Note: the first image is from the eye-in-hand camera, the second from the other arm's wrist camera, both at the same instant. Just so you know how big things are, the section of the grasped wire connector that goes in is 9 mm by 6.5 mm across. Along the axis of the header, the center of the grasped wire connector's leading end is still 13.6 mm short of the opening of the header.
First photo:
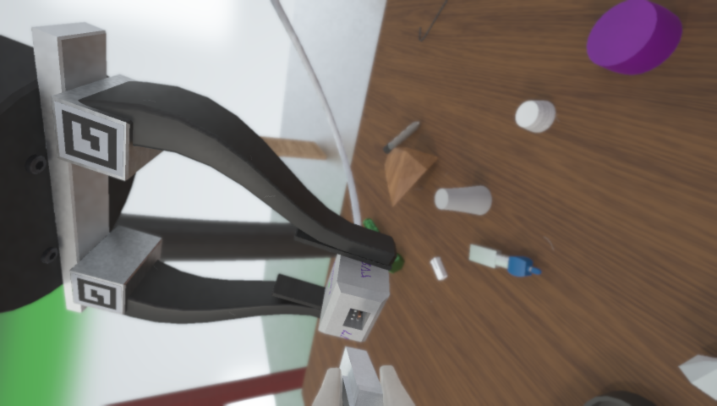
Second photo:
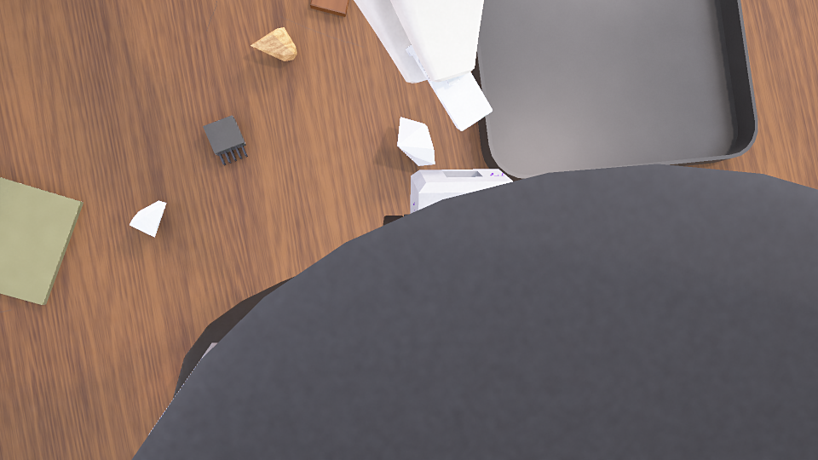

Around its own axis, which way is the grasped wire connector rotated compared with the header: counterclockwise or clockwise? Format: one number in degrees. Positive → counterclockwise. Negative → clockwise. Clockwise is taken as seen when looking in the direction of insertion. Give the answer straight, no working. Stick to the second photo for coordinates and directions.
-1
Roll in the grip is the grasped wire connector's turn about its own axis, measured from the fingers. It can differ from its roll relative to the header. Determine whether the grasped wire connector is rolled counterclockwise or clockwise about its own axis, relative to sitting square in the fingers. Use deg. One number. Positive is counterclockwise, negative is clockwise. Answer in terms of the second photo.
-19
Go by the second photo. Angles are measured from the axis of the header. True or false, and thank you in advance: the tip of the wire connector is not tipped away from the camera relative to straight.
False
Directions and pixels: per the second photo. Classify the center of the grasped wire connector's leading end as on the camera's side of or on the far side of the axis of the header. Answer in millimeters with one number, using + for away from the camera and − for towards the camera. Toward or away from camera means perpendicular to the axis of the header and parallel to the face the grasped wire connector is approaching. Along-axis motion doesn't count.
0.6
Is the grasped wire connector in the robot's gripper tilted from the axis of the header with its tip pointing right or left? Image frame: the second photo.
Right
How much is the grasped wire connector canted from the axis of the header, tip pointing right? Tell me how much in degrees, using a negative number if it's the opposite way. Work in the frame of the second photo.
33
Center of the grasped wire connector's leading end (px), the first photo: (351, 362)
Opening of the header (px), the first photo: (356, 319)
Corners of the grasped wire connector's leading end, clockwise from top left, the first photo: (345, 345), (366, 350), (357, 379), (336, 375)
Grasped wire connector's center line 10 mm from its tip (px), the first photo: (357, 381)
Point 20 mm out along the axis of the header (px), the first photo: (352, 380)
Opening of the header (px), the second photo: (462, 173)
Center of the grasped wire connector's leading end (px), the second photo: (474, 120)
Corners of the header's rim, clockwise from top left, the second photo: (442, 171), (477, 170), (483, 176), (446, 177)
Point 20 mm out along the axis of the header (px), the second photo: (466, 93)
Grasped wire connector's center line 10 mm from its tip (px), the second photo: (453, 85)
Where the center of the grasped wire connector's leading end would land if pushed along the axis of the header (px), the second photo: (471, 173)
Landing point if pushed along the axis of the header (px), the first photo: (354, 324)
